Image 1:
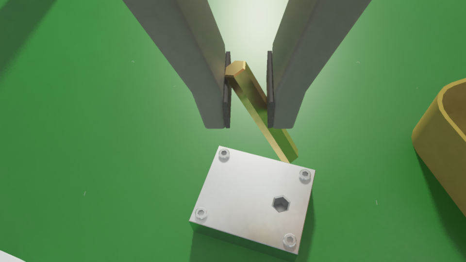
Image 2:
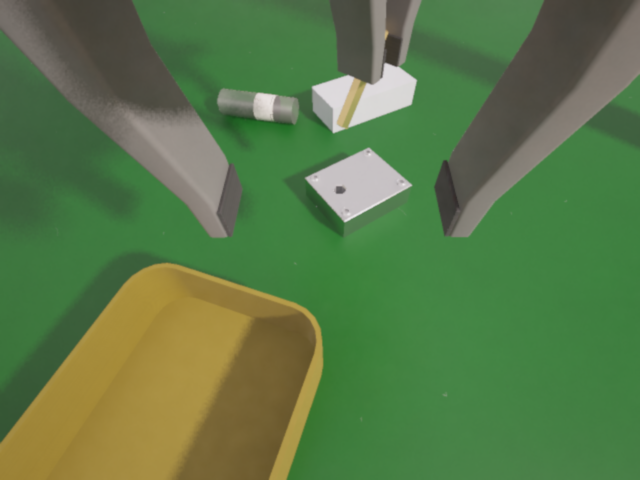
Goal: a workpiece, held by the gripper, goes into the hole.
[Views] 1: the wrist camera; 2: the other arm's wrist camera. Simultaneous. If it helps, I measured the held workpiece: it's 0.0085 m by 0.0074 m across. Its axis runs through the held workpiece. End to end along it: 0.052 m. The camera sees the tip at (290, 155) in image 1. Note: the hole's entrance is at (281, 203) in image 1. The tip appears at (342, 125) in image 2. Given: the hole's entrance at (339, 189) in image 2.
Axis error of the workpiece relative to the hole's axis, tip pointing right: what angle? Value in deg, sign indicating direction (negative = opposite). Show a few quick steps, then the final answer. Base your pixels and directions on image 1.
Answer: Tip at (290, 155)
50 mm back along its center line: (237, 72)
If it were straight, that would be at (304, 73)
The difference has a component of 68.5 px left
At about 3.17 px/mm, that's 68.5 / 3.17 = 21.6 mm
Its back end leans asin(21.6 / 50) = 26° that way, so its tip points right
Final answer: 26
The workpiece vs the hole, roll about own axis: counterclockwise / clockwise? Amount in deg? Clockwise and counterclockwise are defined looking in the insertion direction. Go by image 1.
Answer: 16° counterclockwise
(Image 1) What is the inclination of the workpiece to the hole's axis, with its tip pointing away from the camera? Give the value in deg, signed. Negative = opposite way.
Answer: -2
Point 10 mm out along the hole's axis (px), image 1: (282, 196)
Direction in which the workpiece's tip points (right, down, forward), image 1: [0.46, 0.59, 0.66]
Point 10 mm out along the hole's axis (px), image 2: (340, 179)
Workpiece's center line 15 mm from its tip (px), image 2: (352, 100)
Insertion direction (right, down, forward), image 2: [0.02, 0.58, 0.82]
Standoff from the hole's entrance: 53.4 mm
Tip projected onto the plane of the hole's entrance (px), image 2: (339, 189)
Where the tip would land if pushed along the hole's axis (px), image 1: (281, 203)
